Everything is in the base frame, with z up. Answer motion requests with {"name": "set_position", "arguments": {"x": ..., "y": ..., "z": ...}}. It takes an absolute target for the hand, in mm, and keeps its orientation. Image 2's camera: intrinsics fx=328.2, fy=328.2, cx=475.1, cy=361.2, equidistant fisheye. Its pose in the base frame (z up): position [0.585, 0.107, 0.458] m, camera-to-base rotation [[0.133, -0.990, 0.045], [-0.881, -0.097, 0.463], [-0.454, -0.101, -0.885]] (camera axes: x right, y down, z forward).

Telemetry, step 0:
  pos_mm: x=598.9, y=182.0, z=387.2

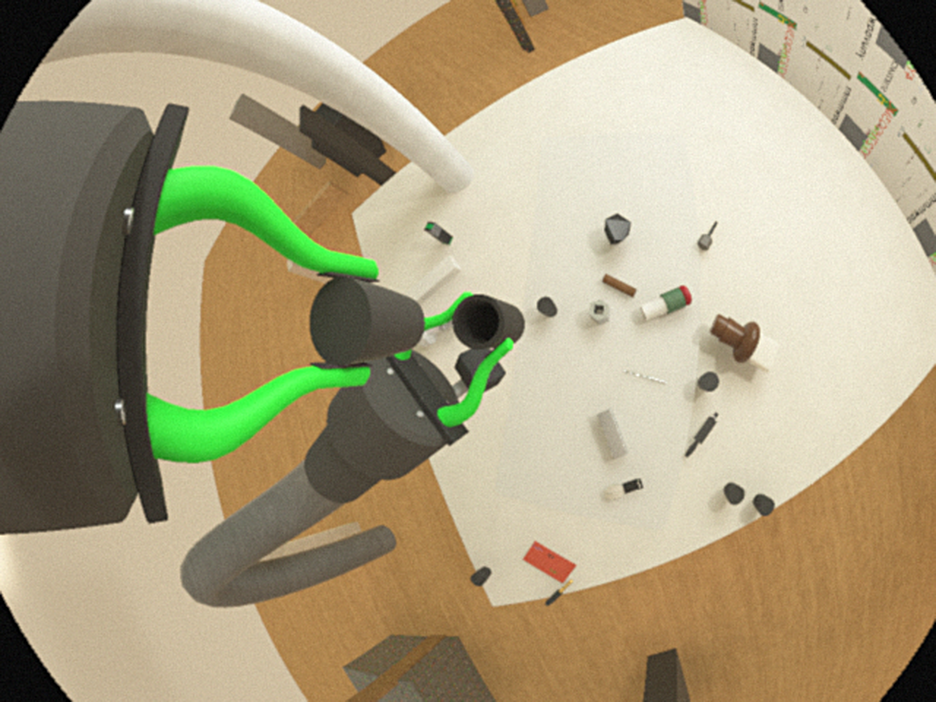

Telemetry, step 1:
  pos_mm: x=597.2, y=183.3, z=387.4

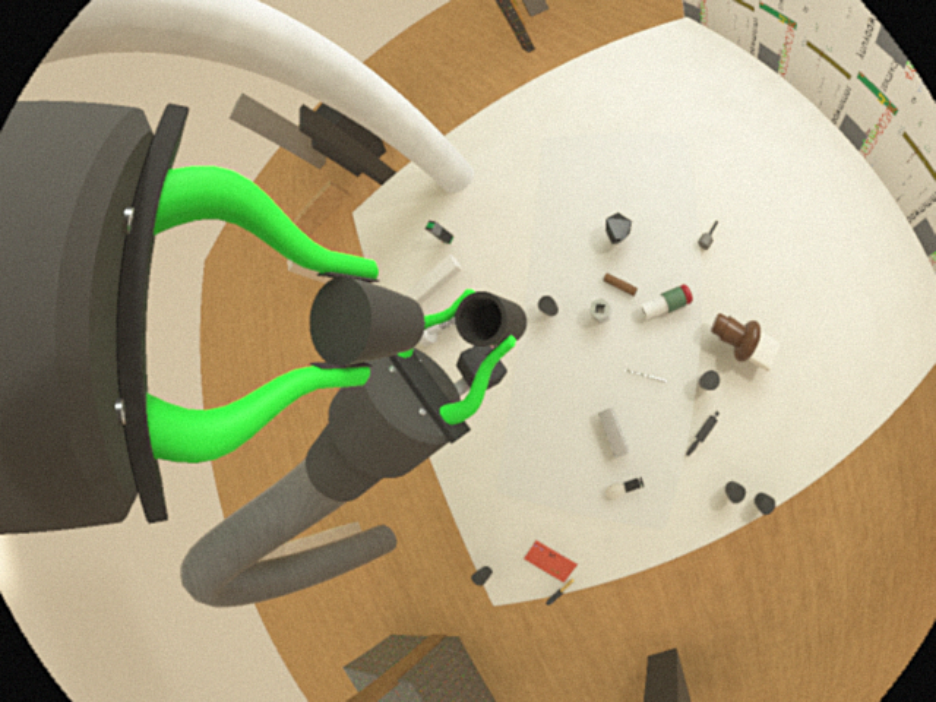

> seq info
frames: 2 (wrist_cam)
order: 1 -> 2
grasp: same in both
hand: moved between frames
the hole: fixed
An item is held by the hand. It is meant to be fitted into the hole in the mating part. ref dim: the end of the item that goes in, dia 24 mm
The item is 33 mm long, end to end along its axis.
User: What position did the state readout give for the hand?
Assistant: x=597.2, y=183.3, z=387.4
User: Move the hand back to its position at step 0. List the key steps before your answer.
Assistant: Now at x=597.2, y=183.3, z=387.4
Move by x=1.7, y=-1.3, z=-0.2
x: 597.2 + 1.7 = 598.9
y: 183.3 - 1.3 = 182.0
z: 387.4 - 0.2 = 387.2
=> {"name": "set_position", "arguments": {"x": 598.9, "y": 182.0, "z": 387.2}}
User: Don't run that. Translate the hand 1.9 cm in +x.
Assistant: {"name": "set_position", "arguments": {"x": 616.2, "y": 183.3, "z": 387.4}}
